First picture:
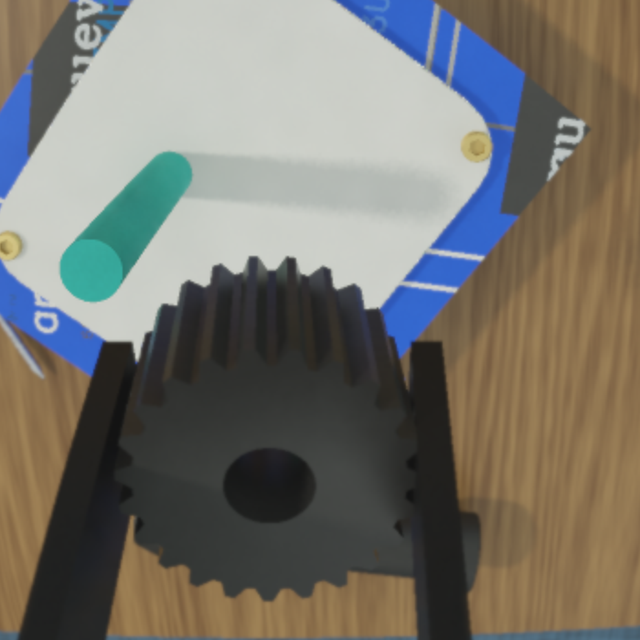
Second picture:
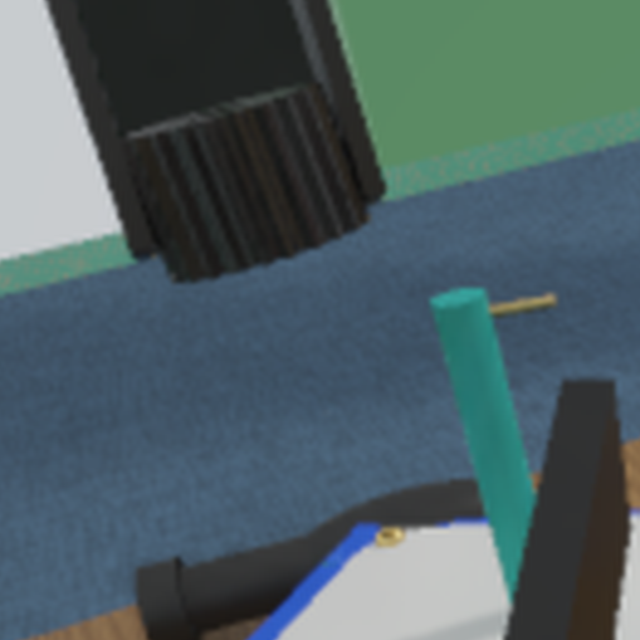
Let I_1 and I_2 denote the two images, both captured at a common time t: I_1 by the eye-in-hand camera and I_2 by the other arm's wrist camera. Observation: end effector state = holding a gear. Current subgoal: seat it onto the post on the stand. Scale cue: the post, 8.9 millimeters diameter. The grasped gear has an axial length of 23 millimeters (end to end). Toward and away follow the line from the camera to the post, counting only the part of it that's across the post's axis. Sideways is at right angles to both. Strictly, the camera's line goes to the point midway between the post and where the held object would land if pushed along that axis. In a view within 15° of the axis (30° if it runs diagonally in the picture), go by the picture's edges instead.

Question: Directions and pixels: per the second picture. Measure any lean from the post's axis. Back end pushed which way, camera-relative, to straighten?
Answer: Toward the camera.

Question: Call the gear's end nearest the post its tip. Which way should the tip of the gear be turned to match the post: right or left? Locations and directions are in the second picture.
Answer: Left

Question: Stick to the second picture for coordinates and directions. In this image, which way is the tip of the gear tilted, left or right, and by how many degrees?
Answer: Right, 5 degrees
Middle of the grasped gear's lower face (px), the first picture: x=269, y=376
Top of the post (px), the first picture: x=90, y=271
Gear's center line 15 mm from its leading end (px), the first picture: x=269, y=445
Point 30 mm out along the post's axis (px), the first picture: x=21, y=359
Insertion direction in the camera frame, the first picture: [-0.02, -0.40, 0.92]
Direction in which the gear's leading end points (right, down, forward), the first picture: [-0.10, -0.49, 0.87]
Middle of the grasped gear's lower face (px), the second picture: x=273, y=249
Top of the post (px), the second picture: x=457, y=297
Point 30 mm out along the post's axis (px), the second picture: x=411, y=116
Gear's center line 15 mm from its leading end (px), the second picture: x=237, y=158
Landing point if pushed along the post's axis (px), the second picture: x=295, y=324
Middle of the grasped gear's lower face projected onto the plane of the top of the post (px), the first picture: x=276, y=337

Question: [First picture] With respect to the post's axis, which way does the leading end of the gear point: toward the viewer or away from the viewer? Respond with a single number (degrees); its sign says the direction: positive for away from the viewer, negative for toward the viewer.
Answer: -3
